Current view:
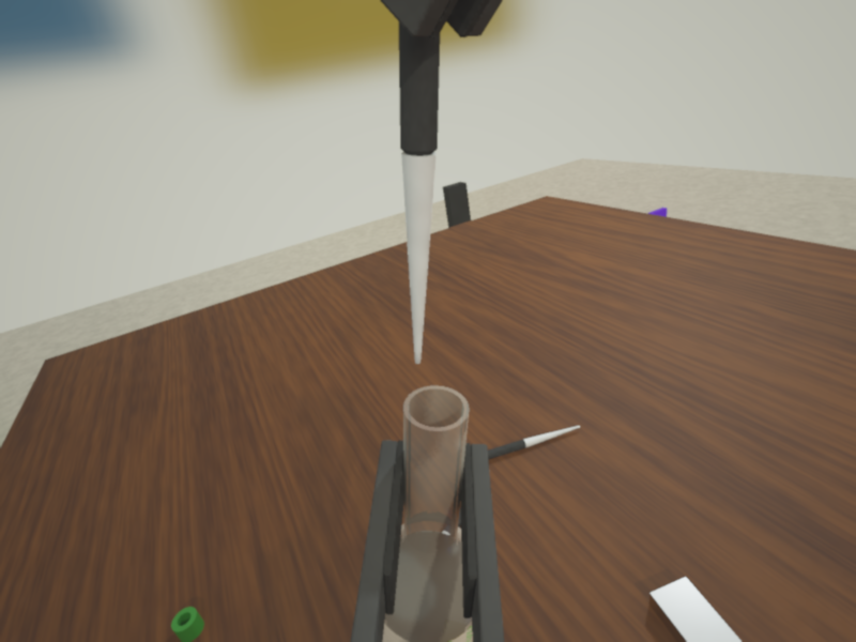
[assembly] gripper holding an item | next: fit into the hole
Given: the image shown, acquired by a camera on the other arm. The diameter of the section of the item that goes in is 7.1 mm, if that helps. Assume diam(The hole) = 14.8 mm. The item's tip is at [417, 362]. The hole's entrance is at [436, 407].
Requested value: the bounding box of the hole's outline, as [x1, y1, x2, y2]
[408, 388, 464, 427]

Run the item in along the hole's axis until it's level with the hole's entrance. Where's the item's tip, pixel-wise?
[417, 397]

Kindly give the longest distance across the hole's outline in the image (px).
56 px

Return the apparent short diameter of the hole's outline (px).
38 px

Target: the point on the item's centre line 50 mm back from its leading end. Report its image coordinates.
[418, 160]

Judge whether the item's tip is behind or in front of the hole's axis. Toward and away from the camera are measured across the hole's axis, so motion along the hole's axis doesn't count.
Behind

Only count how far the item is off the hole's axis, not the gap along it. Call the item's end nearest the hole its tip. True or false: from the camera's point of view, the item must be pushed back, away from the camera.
False

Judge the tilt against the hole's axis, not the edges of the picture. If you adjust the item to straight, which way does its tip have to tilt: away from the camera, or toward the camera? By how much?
Away from the camera, 2.0 degrees

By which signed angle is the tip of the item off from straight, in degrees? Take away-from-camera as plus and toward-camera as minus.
-2.0°

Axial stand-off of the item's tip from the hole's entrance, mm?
12 mm

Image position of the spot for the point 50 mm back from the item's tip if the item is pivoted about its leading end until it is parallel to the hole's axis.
[420, 162]

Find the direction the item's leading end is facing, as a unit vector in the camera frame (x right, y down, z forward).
[-0.02, 0.87, 0.50]

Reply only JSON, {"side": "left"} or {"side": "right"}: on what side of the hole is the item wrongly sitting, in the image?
{"side": "left"}

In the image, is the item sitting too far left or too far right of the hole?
Left

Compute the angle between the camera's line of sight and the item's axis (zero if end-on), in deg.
54.9 deg

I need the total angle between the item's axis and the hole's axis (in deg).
2.0 deg
